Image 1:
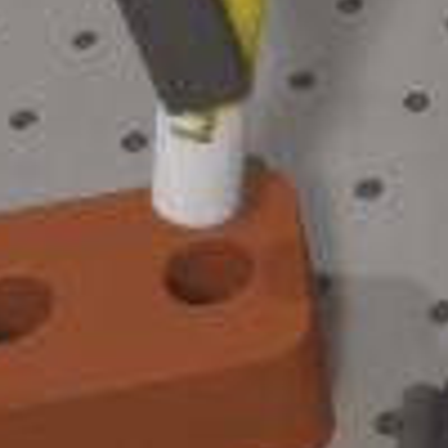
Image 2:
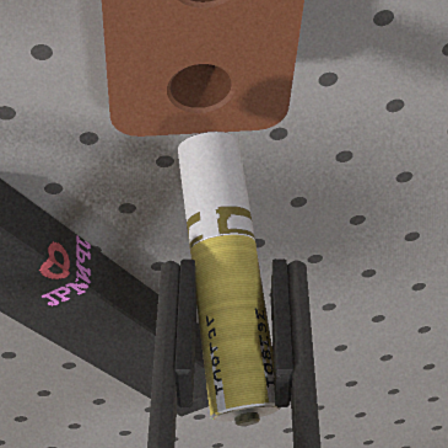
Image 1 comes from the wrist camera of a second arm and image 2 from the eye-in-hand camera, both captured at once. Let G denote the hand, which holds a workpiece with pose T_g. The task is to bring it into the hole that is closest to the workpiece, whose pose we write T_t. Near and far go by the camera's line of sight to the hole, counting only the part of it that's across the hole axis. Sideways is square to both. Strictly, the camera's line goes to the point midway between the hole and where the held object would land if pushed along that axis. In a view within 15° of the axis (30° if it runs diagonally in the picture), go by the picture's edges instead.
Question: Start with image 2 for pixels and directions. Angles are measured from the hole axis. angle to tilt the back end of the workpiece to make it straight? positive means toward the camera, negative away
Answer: +15°

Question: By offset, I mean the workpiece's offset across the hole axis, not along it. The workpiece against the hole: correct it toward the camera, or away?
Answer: toward the camera

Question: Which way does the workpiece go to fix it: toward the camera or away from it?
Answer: Toward the camera, 0.9 mm.
